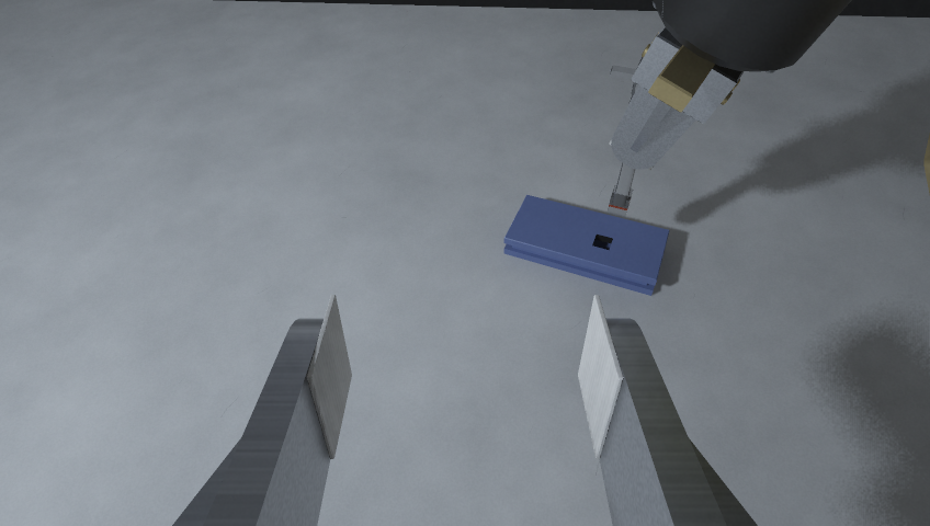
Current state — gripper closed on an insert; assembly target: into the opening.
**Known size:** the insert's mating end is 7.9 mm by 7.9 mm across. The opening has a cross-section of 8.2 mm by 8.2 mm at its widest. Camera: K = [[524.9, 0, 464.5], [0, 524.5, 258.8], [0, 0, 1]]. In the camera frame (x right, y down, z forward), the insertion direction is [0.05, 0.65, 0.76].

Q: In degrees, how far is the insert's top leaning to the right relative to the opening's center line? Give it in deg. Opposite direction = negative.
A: 0.5
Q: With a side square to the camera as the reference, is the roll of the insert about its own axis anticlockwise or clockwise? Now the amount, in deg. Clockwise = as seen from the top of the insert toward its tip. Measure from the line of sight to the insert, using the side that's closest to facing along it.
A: clockwise, 3.5 deg
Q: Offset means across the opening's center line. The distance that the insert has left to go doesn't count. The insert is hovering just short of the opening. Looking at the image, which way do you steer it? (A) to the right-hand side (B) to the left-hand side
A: B
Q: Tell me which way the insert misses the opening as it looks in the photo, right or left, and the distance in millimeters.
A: Right, 3 millimeters
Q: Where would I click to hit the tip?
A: [617, 210]
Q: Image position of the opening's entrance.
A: [602, 242]
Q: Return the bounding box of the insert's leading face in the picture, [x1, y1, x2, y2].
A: [609, 204, 625, 217]
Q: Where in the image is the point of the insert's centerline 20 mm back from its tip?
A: [626, 176]
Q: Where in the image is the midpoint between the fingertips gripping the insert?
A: [634, 149]
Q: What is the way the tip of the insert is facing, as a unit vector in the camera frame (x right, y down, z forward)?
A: [0.05, 0.64, 0.77]
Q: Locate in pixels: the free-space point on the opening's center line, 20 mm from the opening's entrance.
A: [609, 212]
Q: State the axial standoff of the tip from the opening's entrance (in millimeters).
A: 22 mm
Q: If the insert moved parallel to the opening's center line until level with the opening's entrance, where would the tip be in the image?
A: [609, 244]
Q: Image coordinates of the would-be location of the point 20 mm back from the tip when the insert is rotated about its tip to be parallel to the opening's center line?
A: [625, 176]
